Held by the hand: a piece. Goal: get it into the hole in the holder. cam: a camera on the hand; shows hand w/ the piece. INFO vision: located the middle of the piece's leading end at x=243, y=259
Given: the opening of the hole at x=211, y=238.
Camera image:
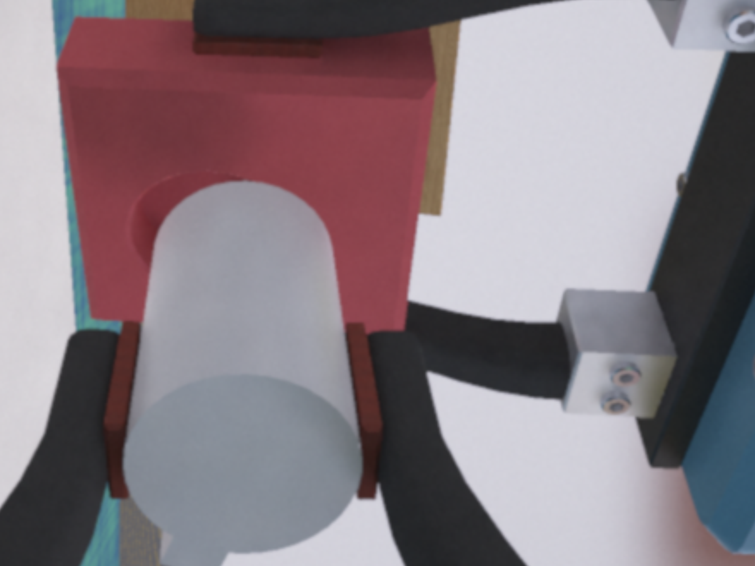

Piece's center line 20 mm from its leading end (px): x=242, y=349
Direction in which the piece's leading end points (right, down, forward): [0.01, -0.44, 0.90]
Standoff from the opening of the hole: 14.5 mm
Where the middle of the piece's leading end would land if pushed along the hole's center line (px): x=249, y=192
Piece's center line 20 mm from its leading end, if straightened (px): x=231, y=372
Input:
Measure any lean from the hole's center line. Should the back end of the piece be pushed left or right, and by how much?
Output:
Left, 3°
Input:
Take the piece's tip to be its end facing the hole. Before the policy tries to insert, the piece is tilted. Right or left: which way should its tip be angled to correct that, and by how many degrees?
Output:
Right, 3 degrees
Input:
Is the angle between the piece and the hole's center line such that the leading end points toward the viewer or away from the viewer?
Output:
Away
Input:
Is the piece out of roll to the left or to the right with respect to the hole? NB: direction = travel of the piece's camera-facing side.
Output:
Right
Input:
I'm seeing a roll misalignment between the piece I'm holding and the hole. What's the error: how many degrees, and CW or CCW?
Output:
22° CW
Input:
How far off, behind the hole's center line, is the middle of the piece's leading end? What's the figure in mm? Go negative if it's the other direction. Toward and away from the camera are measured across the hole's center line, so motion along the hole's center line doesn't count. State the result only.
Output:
-10.5
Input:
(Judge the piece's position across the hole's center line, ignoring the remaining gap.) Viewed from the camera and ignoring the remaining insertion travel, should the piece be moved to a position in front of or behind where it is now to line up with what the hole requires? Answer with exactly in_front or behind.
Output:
behind
